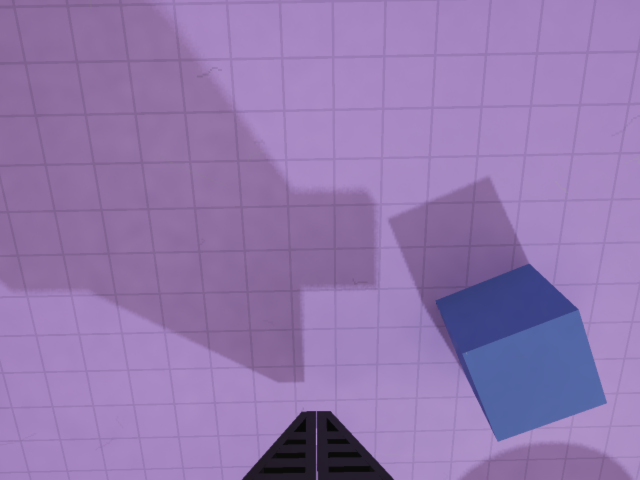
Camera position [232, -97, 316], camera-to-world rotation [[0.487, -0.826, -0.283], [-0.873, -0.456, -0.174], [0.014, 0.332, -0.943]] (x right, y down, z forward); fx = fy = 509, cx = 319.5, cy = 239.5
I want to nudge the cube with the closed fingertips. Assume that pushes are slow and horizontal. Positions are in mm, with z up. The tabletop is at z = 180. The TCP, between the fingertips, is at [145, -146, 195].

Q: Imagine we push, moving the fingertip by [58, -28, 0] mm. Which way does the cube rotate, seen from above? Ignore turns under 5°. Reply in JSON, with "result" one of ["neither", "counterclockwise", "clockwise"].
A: {"result": "clockwise"}

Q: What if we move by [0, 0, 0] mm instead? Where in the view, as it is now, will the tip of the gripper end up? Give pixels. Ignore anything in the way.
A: [316, 428]
